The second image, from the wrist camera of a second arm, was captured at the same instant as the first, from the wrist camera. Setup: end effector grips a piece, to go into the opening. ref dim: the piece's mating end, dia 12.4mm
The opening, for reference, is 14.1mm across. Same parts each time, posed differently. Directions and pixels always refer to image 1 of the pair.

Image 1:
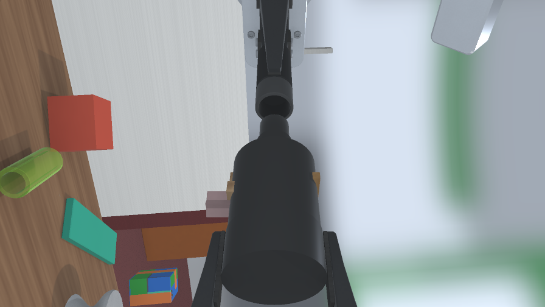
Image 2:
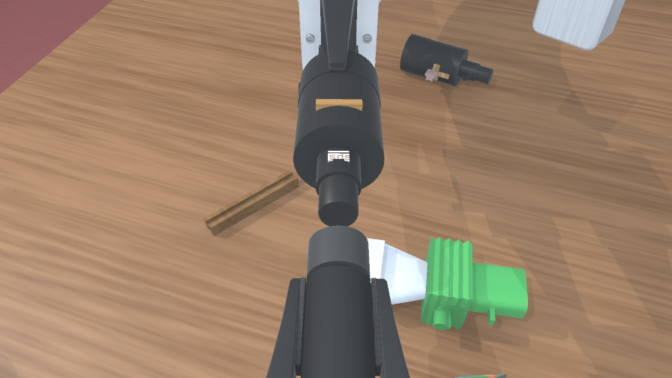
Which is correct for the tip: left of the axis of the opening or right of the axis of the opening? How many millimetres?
0.0 mm
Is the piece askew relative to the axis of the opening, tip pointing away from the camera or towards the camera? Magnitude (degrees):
0°
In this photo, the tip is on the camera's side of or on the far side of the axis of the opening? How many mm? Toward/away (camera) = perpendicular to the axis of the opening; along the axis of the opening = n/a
far side, 0.1 mm
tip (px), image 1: (274, 125)
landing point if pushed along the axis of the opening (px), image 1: (274, 108)

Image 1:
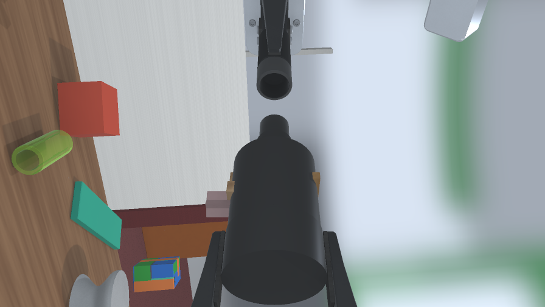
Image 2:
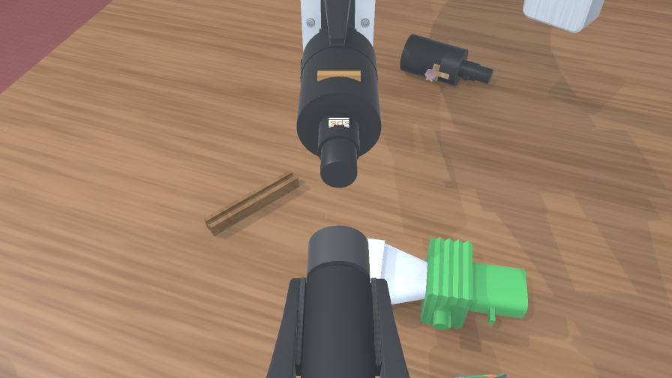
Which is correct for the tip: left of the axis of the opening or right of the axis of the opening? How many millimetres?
0.0 mm
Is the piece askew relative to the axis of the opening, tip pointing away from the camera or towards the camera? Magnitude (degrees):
0°
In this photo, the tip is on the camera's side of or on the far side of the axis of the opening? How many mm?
0.0 mm
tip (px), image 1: (274, 125)
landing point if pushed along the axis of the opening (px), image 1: (274, 85)

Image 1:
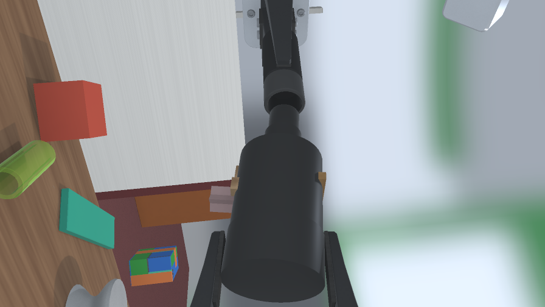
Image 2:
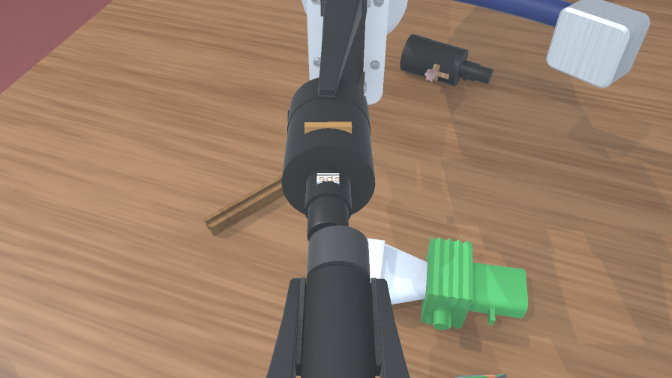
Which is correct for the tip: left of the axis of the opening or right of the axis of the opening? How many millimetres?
left, 0.4 mm
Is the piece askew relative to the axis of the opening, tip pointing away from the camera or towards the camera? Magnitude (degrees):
0°
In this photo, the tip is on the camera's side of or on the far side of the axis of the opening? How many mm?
far side, 3.1 mm
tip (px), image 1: (284, 114)
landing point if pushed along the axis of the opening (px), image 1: (284, 110)

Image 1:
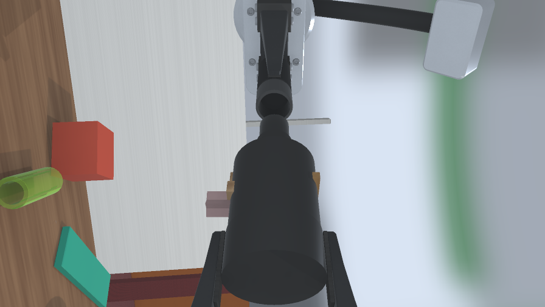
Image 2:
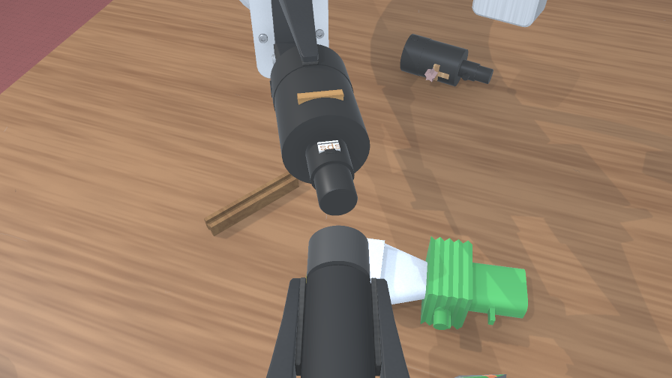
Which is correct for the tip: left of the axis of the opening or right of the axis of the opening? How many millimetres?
0.0 mm
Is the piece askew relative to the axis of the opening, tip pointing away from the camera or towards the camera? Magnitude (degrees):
towards, 10°
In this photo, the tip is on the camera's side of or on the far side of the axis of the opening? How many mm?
0.0 mm
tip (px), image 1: (274, 125)
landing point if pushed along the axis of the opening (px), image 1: (274, 107)

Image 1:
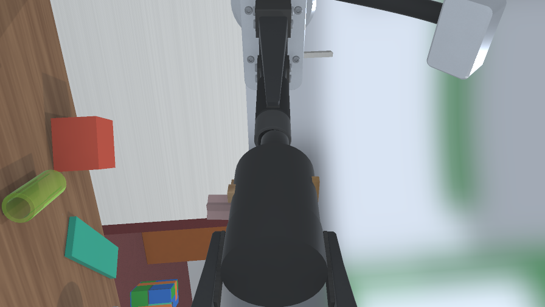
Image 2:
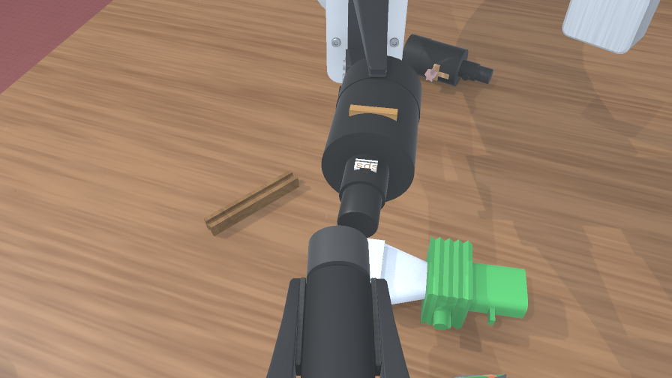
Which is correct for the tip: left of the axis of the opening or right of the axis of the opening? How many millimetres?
right, 1.0 mm
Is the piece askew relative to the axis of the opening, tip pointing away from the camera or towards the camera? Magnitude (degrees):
away, 9°
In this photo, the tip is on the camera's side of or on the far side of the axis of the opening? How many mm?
camera's side, 5.5 mm
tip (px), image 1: (274, 141)
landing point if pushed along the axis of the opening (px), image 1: (274, 132)
